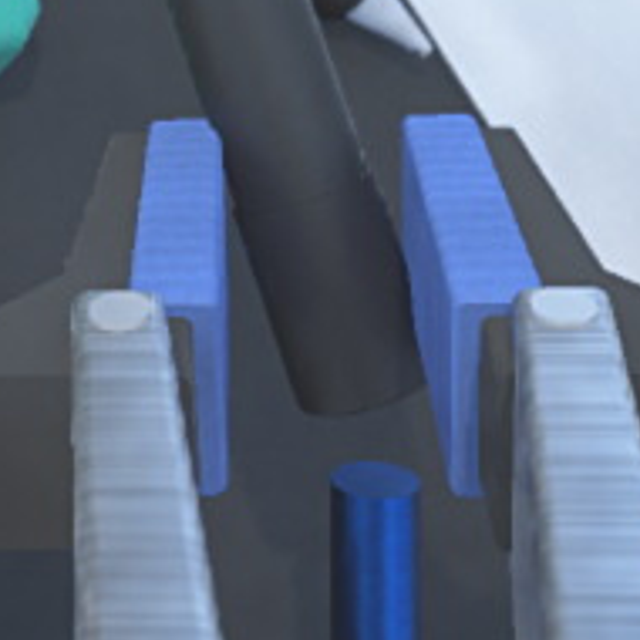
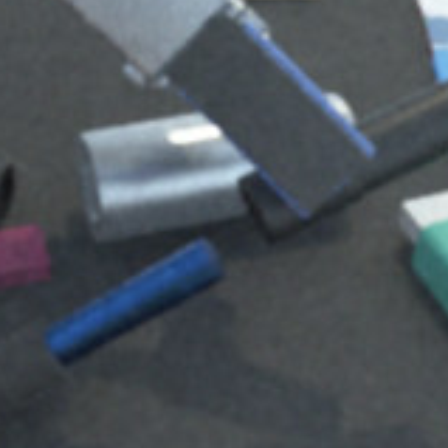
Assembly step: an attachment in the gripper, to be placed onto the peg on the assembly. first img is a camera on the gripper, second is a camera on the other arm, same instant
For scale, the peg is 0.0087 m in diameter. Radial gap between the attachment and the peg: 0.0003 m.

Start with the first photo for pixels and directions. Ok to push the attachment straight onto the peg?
Not yet. Swing the attachment's back end 19° right, pivoting on its leading end. Move the attachment 1 mm right and 4 mm away from the camera. Then push it straight on.
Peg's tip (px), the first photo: [375, 479]
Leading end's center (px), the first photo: [369, 385]
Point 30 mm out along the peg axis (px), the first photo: [374, 176]
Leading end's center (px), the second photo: [253, 211]
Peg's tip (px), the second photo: [214, 258]
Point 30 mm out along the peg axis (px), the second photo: [353, 181]
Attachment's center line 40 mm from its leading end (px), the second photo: [435, 122]
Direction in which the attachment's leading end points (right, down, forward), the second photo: [-0.89, 0.45, -0.08]
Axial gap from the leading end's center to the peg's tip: 11 mm
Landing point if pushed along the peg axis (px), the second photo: [204, 239]
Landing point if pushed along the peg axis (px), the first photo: [369, 497]

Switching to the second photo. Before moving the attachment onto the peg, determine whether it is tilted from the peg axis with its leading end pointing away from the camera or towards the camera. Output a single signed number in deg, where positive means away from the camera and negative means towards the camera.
-19

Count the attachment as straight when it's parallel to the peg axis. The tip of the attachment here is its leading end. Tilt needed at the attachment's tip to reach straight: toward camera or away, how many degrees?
Away, 19°
